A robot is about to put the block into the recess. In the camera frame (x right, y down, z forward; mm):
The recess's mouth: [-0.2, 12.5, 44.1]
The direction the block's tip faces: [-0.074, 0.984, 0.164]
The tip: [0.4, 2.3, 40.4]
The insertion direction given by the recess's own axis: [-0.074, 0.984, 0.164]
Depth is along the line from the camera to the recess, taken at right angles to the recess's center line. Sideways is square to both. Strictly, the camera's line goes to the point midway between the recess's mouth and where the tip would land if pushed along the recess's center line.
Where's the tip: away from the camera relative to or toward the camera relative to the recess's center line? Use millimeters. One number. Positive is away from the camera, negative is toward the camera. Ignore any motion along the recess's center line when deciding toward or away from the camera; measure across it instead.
-2
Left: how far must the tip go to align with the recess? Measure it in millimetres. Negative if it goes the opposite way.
0
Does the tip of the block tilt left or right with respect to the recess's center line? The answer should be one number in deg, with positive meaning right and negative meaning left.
0
